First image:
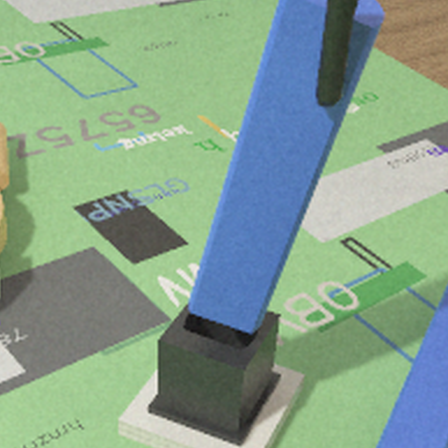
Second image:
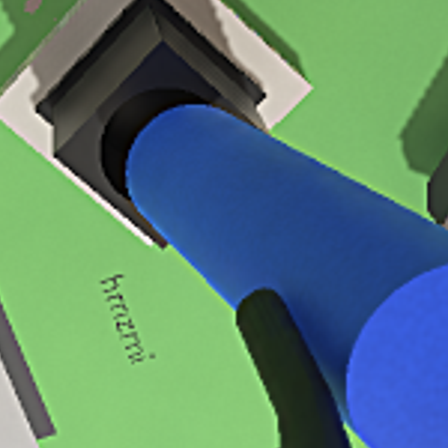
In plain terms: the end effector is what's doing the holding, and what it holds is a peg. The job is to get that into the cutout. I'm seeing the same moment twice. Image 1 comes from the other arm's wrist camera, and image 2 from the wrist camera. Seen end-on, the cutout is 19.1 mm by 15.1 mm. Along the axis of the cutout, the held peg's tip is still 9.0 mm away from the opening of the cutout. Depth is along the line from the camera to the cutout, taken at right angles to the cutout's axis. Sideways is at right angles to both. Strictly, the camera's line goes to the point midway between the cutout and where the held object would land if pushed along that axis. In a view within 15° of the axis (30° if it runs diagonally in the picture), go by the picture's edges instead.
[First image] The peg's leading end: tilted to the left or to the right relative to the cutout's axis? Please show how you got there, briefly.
Leading end at [226, 308]
50 mm back along its center line: [282, 150]
If it were straight, that would be at [240, 130]
The difference has a component of 43.0 px to the right
At about 4.83 px/mm, that's 43.0 / 4.83 = 8.9 mm
Its tail end leans asin(8.9 / 50) = 10° that way, so its leading end points to the left
Answer: left
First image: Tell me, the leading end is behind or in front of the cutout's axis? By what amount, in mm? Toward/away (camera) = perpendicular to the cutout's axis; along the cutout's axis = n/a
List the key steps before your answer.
The first image: leading end at [226, 308], cutout at [221, 326]
The second image: leading end at [190, 169], cutout at [162, 149]
Let g be the gap along the axis, d the offset away from the first image's camera, and s the offset to the right in the first image
s ≈ 0.9 mm
In the first image it looks 4.6 mm out along the axis: 0.74 g + 0.68 d = 4.6
In the second image it looks 4.0 mm out along the axis: 0.33 g - 0.57 d - 0.75 s = 4.0
Solving: g = 9.0 mm, d = -3.0 mm
Answer: in front, 3.0 mm
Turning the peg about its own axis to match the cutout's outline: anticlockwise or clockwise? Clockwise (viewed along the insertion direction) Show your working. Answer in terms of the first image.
Across its leading end, its midline runs from [190, 296] to [262, 321]
Matched to the cutout, that would run from [193, 291] to [259, 325]
So it's rolled about 12° anticlockwise
Answer: clockwise
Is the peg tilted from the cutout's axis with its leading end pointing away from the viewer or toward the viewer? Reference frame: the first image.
away
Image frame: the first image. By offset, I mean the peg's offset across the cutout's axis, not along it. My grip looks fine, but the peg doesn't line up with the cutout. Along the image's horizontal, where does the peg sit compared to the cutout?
To the right of it.
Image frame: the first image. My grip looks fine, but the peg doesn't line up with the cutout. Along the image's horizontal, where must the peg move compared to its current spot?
To the left of it.
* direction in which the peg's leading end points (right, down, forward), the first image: [-0.34, 0.65, 0.68]
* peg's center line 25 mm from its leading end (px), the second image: [241, 208]
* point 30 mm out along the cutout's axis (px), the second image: [183, 222]
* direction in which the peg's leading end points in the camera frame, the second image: [-0.06, -0.34, 0.94]
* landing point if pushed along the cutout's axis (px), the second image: [183, 149]
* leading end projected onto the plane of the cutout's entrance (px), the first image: [224, 334]
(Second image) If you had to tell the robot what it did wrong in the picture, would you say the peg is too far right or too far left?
I'd say it's too far right.
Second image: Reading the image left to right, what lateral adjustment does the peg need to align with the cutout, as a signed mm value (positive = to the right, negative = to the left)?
-3.0 mm
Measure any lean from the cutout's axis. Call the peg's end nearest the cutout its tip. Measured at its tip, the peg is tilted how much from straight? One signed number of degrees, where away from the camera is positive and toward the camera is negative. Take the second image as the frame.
+5°
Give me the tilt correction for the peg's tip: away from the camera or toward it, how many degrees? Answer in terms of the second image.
Toward the camera, 5°
